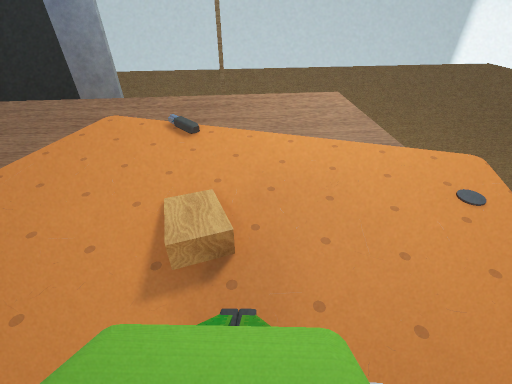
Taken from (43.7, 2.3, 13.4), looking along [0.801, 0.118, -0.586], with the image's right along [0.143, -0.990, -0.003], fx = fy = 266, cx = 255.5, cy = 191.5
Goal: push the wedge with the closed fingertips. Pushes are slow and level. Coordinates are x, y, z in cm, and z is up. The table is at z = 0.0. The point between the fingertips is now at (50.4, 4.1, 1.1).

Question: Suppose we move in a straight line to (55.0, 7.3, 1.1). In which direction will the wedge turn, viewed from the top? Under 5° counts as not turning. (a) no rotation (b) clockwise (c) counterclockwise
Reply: a

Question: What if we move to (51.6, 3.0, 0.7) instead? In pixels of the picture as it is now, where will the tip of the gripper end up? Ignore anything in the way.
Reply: (265, 301)

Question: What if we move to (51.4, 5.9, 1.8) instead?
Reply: (207, 285)

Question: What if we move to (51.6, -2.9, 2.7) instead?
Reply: (396, 292)
